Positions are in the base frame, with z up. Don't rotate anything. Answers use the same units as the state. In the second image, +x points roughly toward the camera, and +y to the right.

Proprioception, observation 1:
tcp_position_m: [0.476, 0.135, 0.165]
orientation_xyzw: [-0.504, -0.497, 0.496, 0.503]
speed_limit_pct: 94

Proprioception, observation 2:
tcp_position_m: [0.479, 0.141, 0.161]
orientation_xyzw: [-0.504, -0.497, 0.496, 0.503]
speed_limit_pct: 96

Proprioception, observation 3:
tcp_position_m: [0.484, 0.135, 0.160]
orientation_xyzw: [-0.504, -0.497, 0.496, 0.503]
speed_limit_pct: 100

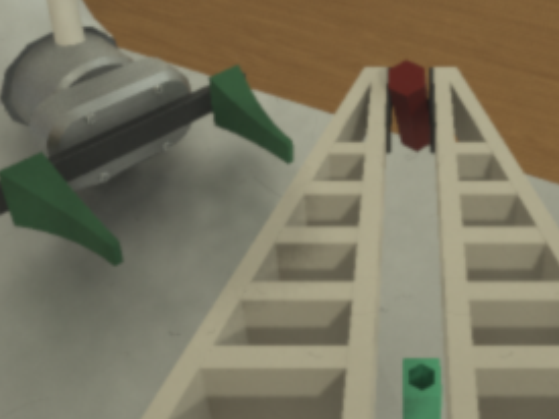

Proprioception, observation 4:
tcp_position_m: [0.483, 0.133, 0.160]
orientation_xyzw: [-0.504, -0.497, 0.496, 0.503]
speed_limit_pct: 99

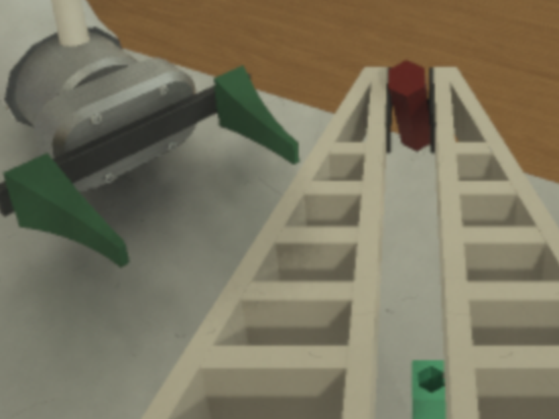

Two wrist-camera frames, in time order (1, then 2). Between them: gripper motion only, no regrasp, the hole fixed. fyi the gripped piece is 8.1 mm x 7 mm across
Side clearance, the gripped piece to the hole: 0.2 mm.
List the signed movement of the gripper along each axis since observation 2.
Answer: [0.004, -0.008, -0.001]

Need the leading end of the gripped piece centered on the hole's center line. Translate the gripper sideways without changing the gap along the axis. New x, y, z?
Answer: [0.487, 0.137, 0.160]
